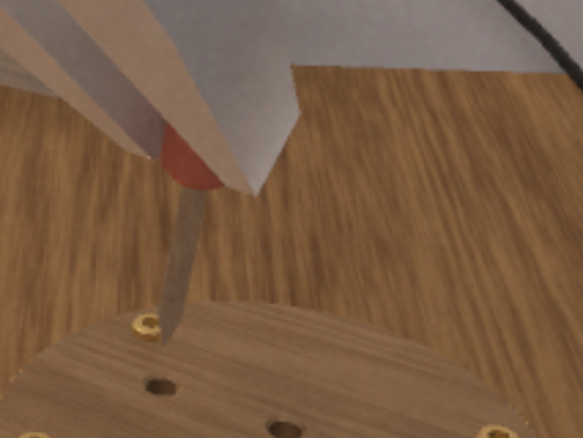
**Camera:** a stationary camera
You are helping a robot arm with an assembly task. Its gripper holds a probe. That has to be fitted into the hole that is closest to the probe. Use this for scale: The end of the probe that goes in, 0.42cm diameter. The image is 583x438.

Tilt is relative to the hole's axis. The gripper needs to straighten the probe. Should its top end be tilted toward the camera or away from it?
away

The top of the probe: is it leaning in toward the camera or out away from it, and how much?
In toward the camera, 2.0 degrees

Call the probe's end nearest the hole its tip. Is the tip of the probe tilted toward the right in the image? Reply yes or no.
no

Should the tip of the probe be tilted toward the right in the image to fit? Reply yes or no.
yes
